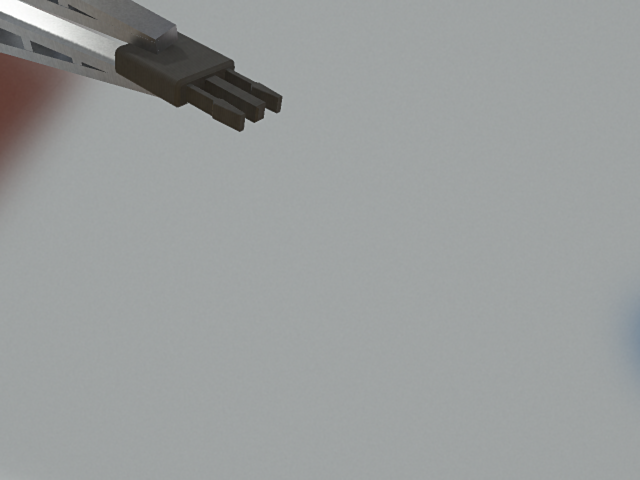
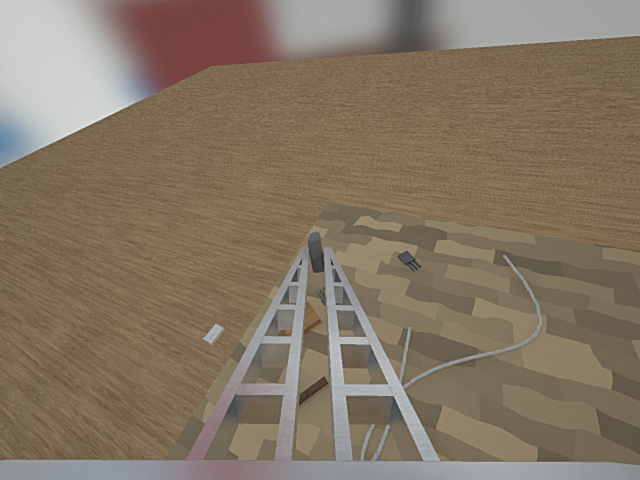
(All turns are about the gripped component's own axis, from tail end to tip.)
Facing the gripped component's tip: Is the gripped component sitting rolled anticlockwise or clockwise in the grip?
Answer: clockwise
